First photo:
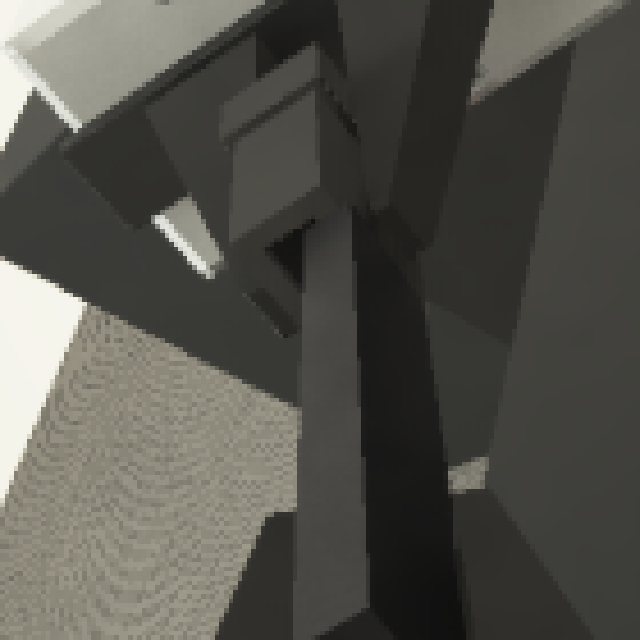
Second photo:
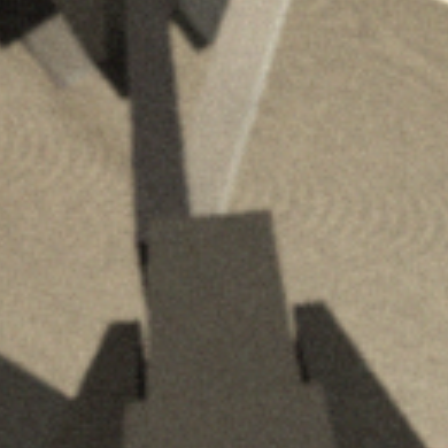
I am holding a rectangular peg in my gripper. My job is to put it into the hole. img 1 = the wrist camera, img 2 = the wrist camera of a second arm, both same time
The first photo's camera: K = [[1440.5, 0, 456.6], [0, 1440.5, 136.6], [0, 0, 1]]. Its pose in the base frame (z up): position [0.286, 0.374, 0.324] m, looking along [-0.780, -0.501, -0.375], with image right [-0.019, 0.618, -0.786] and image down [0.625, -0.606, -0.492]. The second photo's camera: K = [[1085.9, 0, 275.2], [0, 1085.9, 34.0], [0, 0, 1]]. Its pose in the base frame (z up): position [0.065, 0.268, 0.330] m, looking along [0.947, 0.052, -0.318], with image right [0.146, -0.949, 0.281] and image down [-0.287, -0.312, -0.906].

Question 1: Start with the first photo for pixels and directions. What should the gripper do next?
Tilt the rectangular peg's back end 5.2° farther from the camera, pivoting on its tip. Move the rectangular peg 0.0041 m left and 0.0026 m farther from the camera. Then slide it straight in.
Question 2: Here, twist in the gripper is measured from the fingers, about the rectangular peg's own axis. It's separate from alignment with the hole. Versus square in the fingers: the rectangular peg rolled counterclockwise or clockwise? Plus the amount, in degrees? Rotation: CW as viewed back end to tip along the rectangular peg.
Counterclockwise, 28.4°
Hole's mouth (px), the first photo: x=330, y=282
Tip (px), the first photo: x=364, y=267
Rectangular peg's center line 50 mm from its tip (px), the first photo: x=381, y=522
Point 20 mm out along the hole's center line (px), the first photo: x=335, y=380
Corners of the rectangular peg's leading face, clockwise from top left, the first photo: x=304, y=230, x=350, y=201, x=423, y=302, x=378, y=330
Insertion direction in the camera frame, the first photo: [-0.11, -0.41, 0.90]
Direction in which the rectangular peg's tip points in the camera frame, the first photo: [-0.09, -0.33, 0.94]
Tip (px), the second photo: x=171, y=292
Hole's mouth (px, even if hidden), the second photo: x=216, y=298
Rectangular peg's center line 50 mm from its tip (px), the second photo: x=153, y=62
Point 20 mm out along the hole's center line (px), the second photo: x=208, y=198
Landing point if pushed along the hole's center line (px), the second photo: x=171, y=302
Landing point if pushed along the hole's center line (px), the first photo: x=364, y=259
